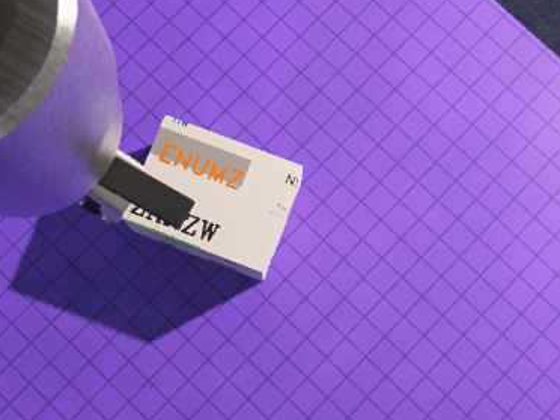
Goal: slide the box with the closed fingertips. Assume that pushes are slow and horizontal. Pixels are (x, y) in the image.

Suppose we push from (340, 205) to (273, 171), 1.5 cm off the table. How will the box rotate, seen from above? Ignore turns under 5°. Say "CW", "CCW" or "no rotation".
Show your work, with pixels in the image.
In the image, it goes mostly left.
The center of mass is at (215, 200).
The push's line passes above the center of mass.
Pushing left, above the center of mass, turns it counterclockwise.
Answer: CCW
